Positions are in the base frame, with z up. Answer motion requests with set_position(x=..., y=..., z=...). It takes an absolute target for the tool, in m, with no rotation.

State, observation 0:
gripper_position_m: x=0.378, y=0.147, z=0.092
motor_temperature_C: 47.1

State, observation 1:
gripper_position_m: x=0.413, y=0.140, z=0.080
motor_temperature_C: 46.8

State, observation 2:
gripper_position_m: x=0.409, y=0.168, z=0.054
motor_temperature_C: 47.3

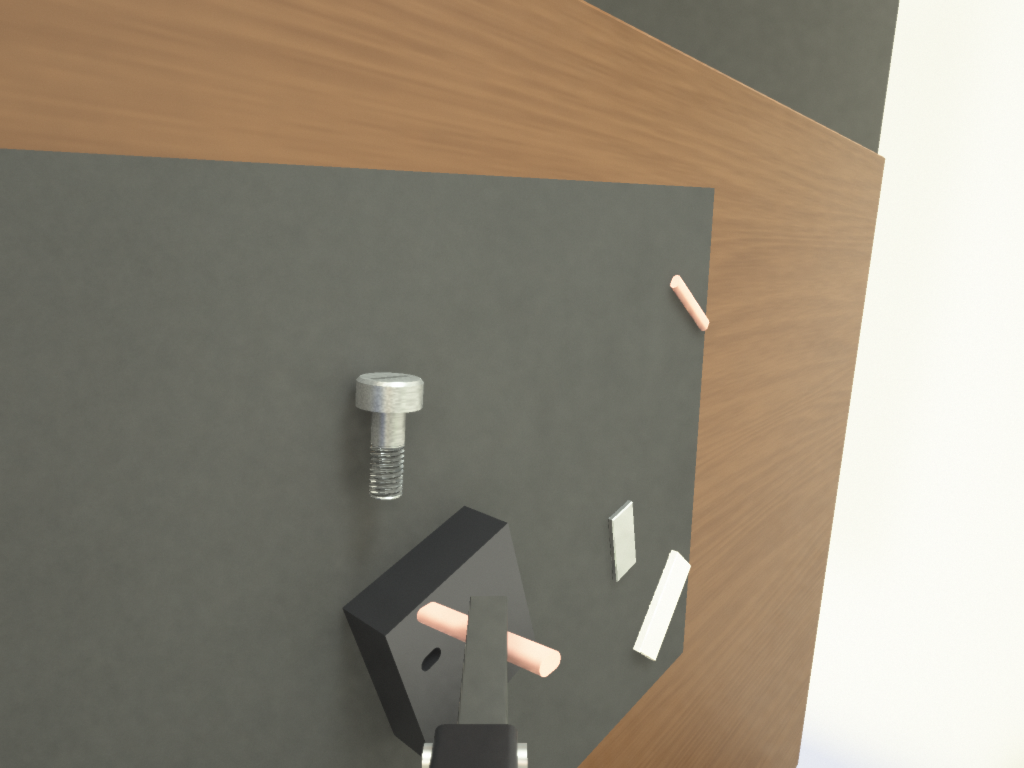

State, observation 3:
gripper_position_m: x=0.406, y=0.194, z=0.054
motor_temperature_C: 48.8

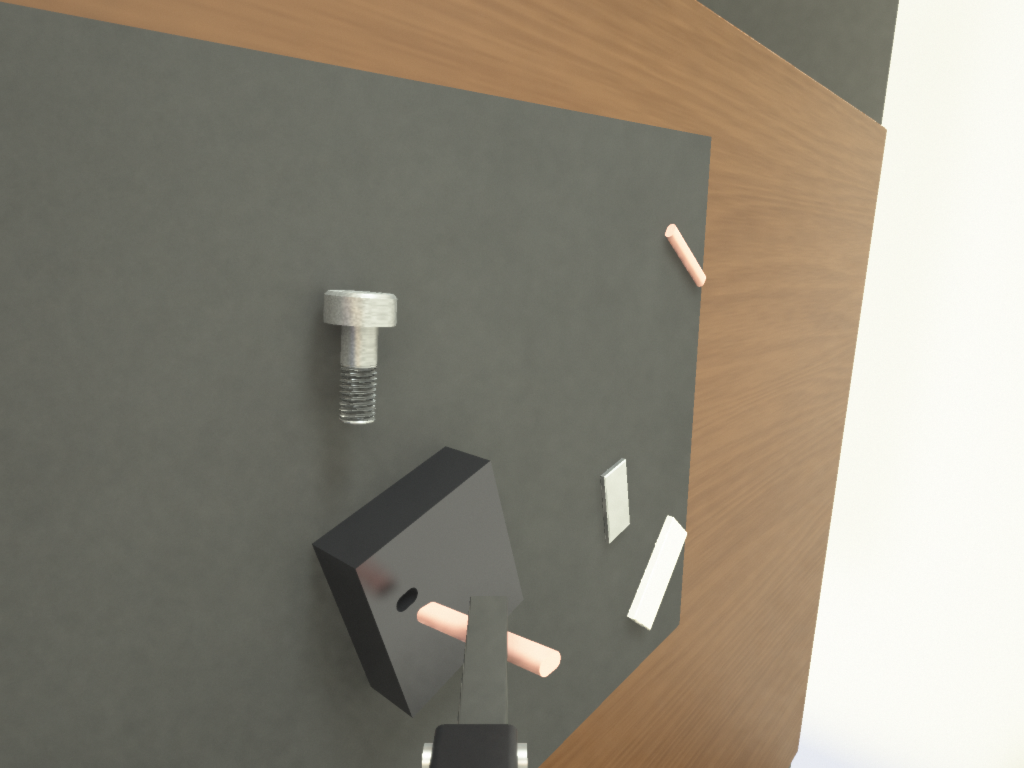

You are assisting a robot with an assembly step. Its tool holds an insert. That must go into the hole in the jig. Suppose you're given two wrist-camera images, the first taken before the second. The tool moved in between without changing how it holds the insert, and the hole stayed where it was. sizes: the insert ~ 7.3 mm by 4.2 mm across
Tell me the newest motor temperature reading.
48.8 C
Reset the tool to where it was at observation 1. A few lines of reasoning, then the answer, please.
Now at x=0.406, y=0.194, z=0.054
Move by x=0.007, y=-0.054, z=0.026
x: 0.406 + 0.007 = 0.413
y: 0.194 - 0.054 = 0.140
z: 0.054 + 0.026 = 0.080
Final answer: set_position(x=0.413, y=0.140, z=0.080)
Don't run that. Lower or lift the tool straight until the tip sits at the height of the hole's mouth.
set_position(x=0.406, y=0.194, z=0.045)
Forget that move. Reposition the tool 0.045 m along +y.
set_position(x=0.406, y=0.239, z=0.054)
